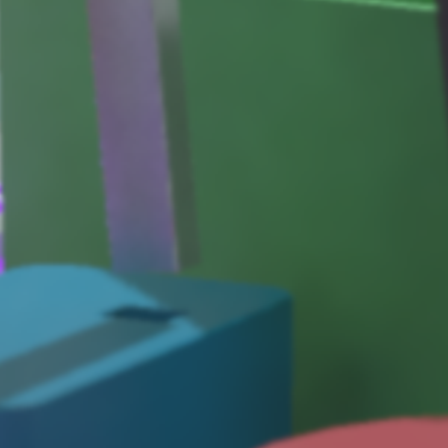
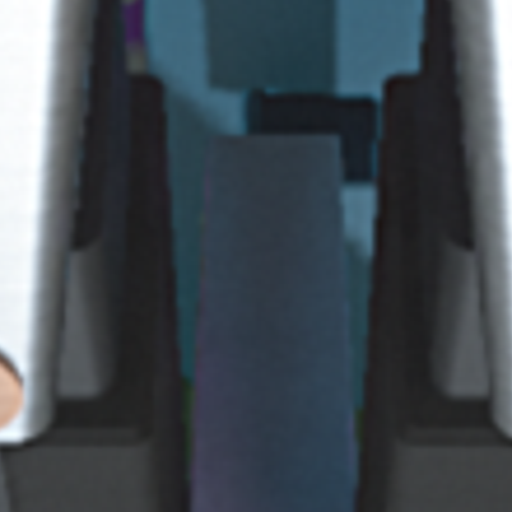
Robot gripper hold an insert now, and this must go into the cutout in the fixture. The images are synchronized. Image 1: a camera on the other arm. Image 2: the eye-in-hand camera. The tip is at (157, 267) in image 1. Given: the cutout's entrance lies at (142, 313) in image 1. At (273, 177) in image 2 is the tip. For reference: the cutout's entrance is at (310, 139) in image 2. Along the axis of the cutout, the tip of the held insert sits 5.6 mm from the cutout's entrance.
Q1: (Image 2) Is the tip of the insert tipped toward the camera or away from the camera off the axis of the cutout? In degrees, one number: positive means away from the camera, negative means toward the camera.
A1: +1

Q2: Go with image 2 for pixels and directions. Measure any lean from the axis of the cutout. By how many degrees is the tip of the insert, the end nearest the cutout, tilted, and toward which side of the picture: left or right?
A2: 5° to the left

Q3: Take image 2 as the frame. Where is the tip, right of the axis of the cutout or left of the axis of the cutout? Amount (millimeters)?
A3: Left, 2.0 mm

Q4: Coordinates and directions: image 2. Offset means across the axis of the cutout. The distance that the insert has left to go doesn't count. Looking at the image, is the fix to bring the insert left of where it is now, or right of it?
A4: The fix is to bring it right.
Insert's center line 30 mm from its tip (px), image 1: (132, 9)
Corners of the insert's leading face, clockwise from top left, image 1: (111, 272), (137, 263), (202, 263), (177, 272)
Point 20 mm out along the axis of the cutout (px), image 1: (140, 144)
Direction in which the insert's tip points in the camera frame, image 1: [0.10, 0.99, 0.12]
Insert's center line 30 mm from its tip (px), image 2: (273, 425)
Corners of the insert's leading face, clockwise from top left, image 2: (207, 134), (340, 134), (338, 218), (209, 218)
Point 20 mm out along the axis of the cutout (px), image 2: (284, 287)
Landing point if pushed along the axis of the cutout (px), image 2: (281, 139)
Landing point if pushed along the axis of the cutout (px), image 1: (157, 315)
